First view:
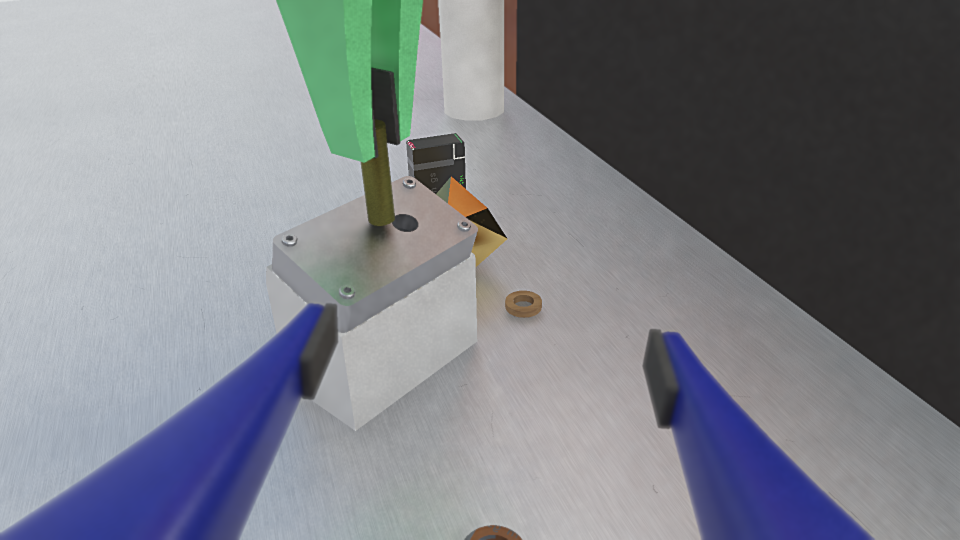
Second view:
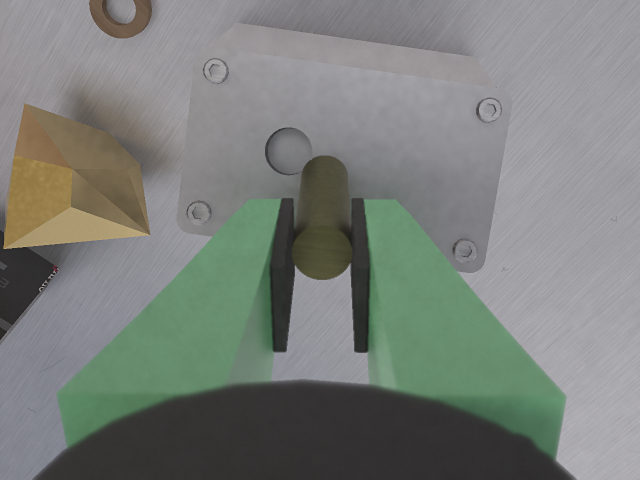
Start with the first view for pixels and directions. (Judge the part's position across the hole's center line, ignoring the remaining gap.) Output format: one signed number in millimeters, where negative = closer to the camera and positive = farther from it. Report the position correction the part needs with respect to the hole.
4
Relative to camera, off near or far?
Near
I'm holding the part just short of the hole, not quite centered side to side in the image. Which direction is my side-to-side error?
Leftward.
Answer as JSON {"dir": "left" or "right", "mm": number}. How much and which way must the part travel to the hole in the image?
{"dir": "right", "mm": 10}
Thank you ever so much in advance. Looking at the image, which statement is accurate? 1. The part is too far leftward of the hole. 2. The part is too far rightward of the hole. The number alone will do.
1
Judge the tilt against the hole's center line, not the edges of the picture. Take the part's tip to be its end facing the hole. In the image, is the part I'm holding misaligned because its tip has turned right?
Yes
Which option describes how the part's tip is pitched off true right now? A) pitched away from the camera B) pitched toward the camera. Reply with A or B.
B
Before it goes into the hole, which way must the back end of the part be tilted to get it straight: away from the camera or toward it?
The back end must be tilted 10° toward the camera.
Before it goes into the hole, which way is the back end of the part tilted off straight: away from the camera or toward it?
The back end is tilted 10° away from the camera.
